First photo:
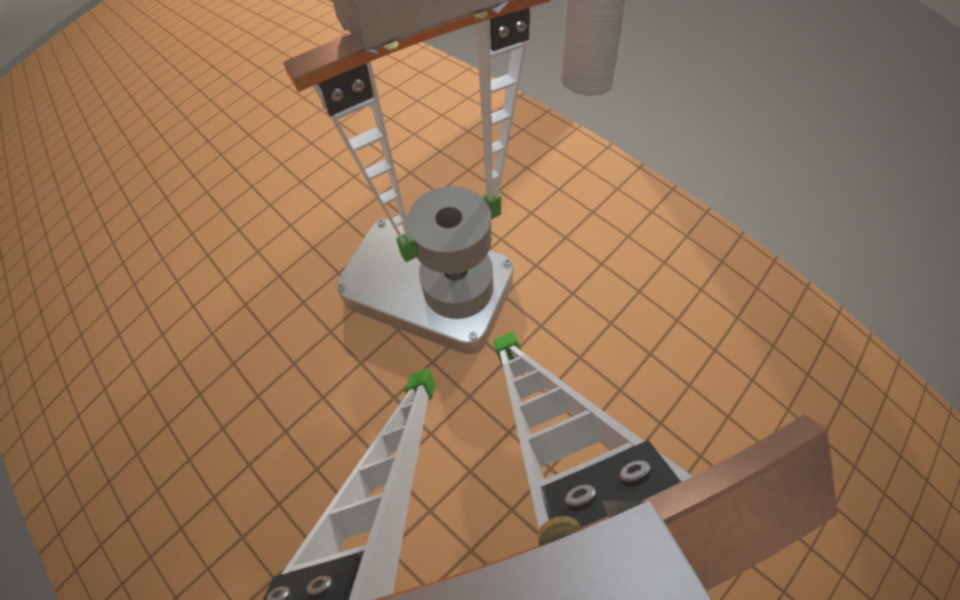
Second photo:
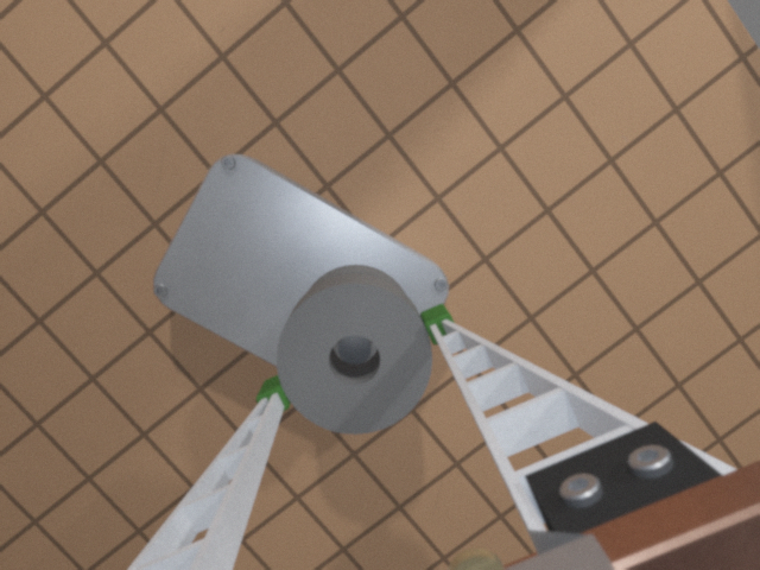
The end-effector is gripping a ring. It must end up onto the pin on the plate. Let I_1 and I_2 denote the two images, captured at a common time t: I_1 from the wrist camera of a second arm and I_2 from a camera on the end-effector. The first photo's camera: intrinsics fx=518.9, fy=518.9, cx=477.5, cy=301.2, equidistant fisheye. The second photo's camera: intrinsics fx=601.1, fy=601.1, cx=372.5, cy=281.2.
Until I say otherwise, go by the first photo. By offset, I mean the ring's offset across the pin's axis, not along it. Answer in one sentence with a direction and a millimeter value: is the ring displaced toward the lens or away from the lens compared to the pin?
It is displaced 3 mm away from the lens.
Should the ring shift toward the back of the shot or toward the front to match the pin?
Toward the front
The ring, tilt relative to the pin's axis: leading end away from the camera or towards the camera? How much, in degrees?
0°
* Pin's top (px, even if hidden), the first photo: (452,248)
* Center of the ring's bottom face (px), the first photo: (451,240)
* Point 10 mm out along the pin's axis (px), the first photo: (451,238)
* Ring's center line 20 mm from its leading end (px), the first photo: (448,217)
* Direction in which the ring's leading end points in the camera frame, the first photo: [0.04, 0.49, 0.87]
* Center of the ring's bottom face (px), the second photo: (355,341)
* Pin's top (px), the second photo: (354,349)
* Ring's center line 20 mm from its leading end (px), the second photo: (354,360)
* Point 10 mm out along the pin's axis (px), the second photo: (354,358)
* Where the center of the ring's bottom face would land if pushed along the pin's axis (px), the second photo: (355,339)
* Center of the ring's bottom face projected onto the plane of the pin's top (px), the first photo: (452,243)
